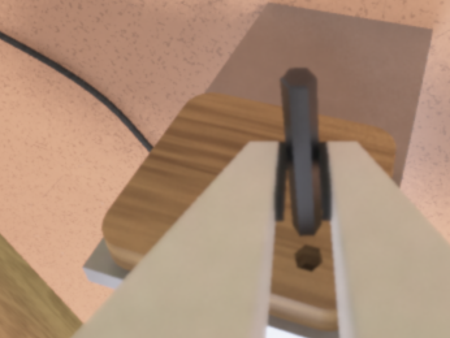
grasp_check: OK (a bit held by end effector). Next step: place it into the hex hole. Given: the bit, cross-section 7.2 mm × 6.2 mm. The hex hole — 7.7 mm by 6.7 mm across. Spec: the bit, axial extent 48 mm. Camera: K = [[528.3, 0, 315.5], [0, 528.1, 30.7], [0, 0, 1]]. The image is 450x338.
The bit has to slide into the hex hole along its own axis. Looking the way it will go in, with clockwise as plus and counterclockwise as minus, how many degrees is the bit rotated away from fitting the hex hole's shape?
-18°

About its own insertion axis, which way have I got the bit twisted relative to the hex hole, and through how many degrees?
Counterclockwise, through 18 degrees.

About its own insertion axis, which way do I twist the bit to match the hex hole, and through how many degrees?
Clockwise, through 18 degrees.

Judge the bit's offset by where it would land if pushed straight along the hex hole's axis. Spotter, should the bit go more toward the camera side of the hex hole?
Yes
